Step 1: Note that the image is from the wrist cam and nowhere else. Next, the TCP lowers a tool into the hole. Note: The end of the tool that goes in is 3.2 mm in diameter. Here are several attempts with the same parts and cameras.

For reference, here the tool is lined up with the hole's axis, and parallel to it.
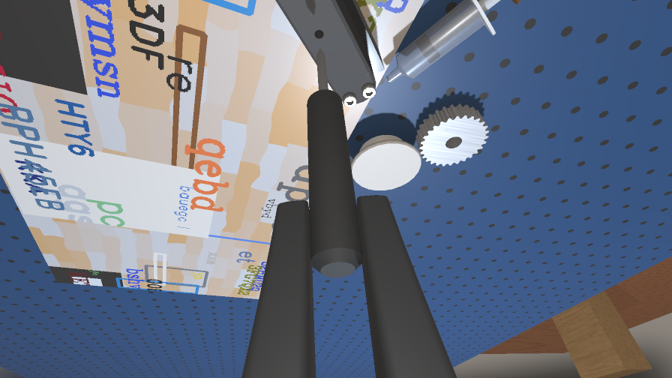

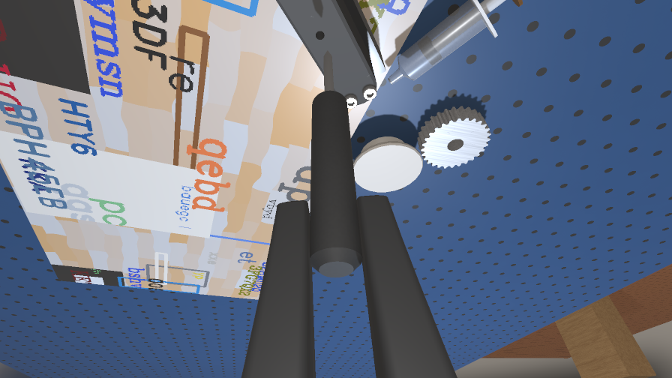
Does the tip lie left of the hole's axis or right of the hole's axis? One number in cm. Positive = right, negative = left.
0.25
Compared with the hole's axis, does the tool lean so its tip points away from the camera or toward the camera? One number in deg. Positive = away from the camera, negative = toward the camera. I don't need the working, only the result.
0.5
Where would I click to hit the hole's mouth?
[320, 35]

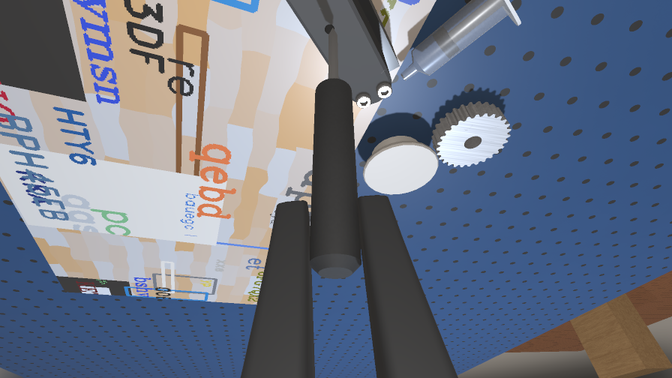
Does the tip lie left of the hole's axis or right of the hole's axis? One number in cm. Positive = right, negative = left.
0.12
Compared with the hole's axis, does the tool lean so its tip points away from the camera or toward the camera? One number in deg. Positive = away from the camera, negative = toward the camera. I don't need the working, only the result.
-5.6
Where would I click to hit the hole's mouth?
[329, 29]

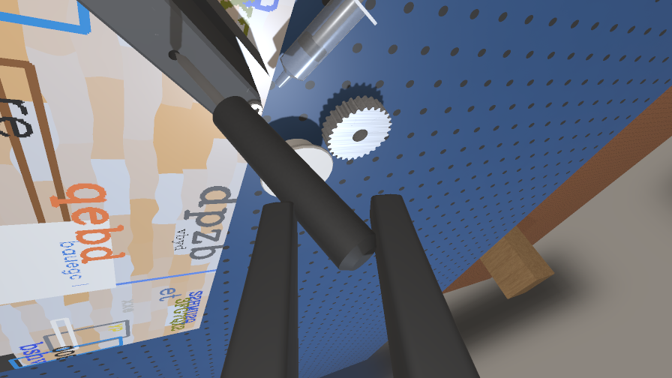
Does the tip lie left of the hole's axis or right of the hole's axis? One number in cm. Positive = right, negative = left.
0.05
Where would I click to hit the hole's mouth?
[174, 55]

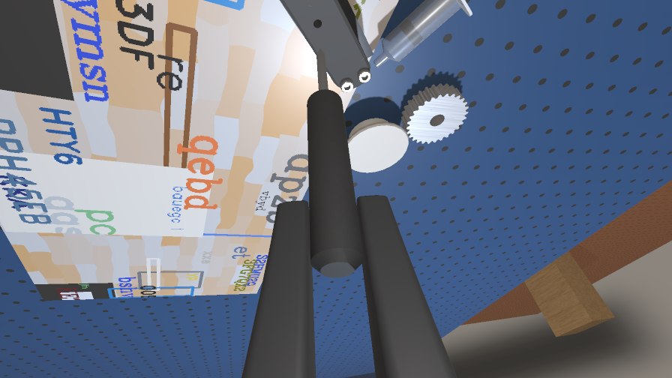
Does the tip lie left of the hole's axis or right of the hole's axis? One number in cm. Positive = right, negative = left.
-0.22
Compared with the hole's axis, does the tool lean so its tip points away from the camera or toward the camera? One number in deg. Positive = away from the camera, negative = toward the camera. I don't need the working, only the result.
3.3
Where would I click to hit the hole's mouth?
[317, 23]

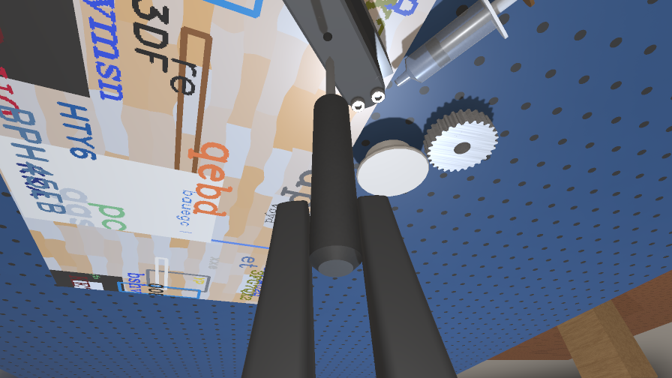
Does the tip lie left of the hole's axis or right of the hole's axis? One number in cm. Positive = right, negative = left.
0.01
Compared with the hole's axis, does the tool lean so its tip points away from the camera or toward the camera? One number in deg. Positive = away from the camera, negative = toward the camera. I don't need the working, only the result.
2.1
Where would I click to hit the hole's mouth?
[327, 36]

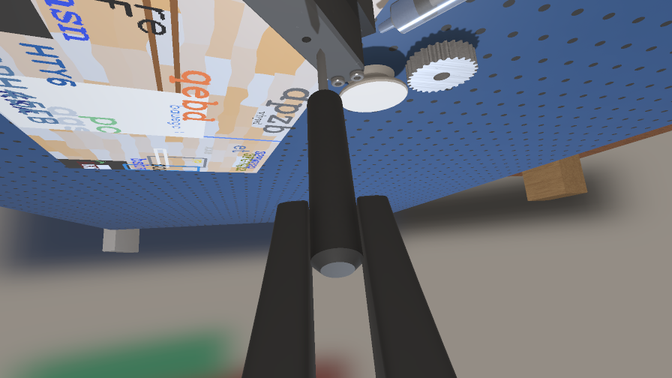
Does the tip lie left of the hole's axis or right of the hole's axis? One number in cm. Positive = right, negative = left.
0.51
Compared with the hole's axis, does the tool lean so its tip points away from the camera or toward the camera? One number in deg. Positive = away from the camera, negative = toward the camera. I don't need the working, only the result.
28.6
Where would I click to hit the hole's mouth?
[306, 39]

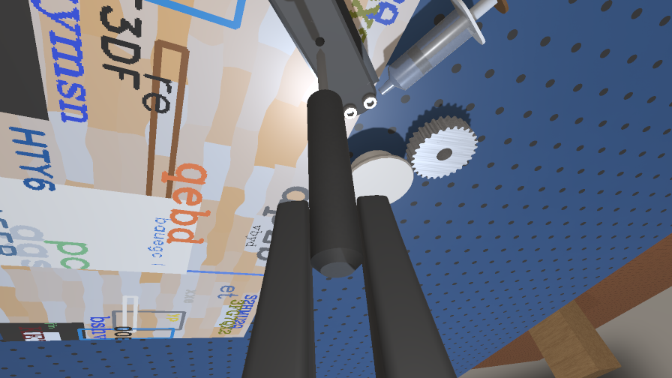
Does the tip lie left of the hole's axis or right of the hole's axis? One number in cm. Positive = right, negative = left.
-0.08
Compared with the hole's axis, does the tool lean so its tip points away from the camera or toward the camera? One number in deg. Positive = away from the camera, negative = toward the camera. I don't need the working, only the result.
-2.0
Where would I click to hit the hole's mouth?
[319, 41]
